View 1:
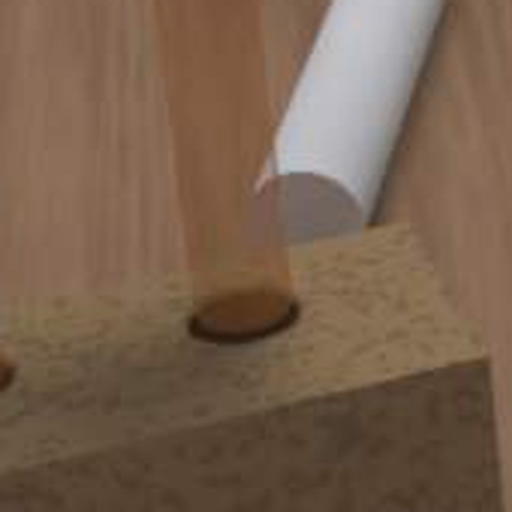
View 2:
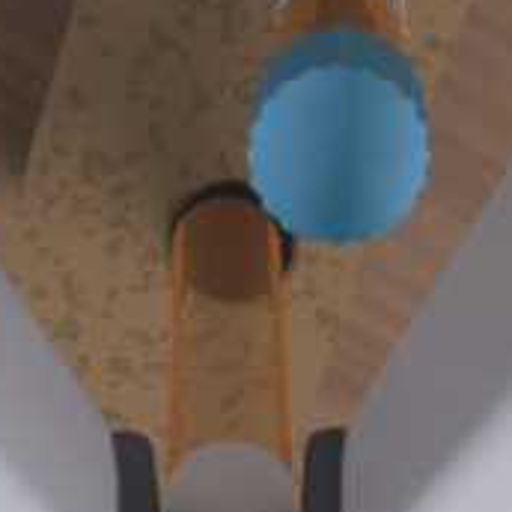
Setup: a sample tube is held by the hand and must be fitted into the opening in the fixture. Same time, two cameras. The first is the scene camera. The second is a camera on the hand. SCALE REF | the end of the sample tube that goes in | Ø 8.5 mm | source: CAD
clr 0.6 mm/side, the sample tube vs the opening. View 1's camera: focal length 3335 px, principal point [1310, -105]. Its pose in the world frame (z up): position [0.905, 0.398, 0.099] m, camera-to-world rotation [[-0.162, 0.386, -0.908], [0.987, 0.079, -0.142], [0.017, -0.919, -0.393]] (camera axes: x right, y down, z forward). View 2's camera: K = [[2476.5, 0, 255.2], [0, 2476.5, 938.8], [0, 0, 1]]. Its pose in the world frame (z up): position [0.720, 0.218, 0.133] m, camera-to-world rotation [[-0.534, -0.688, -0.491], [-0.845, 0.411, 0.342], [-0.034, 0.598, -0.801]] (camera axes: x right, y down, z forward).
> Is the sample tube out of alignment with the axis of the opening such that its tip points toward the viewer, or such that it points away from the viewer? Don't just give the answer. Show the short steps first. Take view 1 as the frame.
Tip at [244, 312]
20 mm back along its center line: [219, 107]
If it were straight, that would be at [219, 113]
The difference has a component of 5.9 px away from the viewer
At about 4.97 px/mm, that's 5.9 / 4.97 = 1.2 mm
Its tail end leans asin(1.2 / 20) = 3° that way, so its tip points toward the viewer
Final answer: toward
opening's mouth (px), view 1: [243, 313]
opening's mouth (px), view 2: [232, 245]
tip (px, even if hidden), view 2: [225, 244]
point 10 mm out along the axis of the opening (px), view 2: [226, 294]
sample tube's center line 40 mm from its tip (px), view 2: [230, 490]
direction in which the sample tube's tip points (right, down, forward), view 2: [-0.02, -0.62, 0.78]
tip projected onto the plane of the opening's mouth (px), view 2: [226, 242]
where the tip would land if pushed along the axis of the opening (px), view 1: [244, 316]
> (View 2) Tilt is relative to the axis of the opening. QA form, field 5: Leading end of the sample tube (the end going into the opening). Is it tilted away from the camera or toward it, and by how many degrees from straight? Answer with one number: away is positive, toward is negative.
-2°
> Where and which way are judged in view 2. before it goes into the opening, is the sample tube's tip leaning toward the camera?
yes
